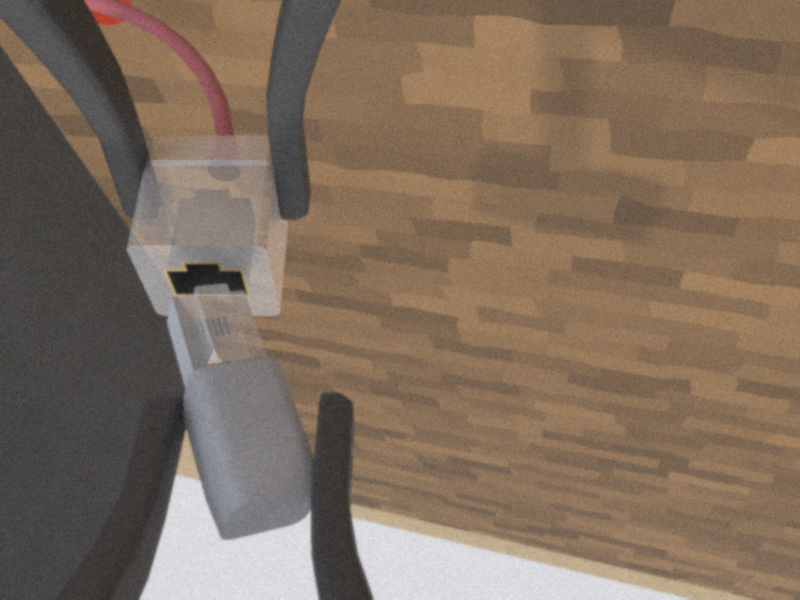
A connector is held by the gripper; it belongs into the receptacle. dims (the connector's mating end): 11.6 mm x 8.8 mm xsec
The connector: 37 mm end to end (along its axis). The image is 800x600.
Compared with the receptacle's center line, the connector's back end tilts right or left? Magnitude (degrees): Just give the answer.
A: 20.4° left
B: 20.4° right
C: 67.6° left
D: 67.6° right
B

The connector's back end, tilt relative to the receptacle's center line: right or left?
Right

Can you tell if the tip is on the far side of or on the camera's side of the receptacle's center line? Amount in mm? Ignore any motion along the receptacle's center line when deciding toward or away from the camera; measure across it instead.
0.0 mm

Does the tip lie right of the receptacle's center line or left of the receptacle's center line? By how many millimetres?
0.1 mm right

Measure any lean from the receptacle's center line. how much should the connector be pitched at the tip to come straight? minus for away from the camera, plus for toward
+6.1°

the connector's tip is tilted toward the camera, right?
no

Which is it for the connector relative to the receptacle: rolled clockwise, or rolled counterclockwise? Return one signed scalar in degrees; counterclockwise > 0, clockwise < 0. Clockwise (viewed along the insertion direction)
-20.5

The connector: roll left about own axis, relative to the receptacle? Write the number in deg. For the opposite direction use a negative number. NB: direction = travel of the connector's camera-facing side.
-20.5

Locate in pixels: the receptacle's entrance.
x=207, y=282

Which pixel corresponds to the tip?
x=205, y=305

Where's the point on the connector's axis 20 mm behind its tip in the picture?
x=238, y=410

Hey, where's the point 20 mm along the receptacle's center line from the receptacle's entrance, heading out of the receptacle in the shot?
x=191, y=393

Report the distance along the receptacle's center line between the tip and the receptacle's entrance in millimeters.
4.3 mm

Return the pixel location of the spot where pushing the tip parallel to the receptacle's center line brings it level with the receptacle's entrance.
x=208, y=283

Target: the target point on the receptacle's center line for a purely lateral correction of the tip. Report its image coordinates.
x=204, y=305
